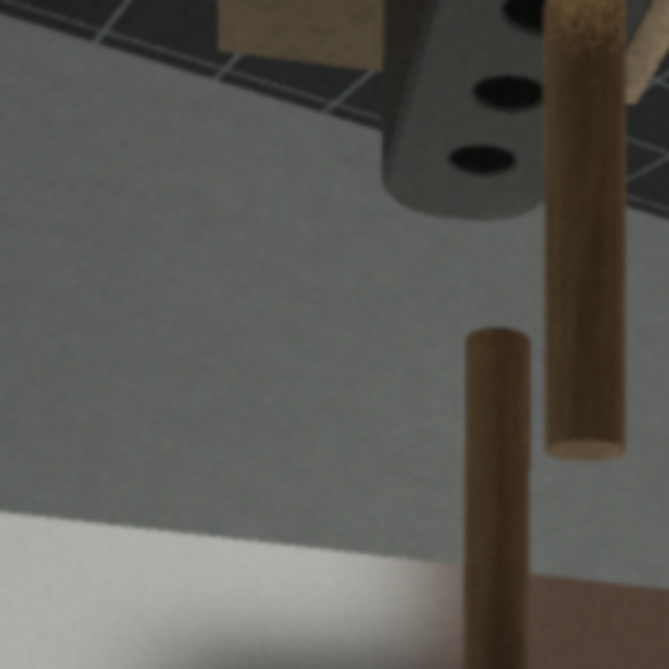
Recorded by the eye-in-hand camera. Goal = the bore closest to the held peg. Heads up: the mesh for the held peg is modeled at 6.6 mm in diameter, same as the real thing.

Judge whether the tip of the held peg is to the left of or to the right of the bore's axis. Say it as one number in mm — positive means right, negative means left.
-1.1

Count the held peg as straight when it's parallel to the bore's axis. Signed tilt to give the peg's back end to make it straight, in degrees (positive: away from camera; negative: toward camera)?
+6°

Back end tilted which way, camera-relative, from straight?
Toward the camera.

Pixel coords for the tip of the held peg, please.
(498, 341)

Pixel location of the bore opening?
(510, 94)

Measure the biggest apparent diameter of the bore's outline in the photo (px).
71

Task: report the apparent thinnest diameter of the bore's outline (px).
34

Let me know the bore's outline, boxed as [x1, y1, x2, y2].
[474, 77, 545, 111]

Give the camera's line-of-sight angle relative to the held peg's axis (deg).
66

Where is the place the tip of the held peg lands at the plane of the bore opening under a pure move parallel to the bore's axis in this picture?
(499, 86)

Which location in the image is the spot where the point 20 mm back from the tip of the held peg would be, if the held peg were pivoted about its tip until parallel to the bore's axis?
(497, 539)
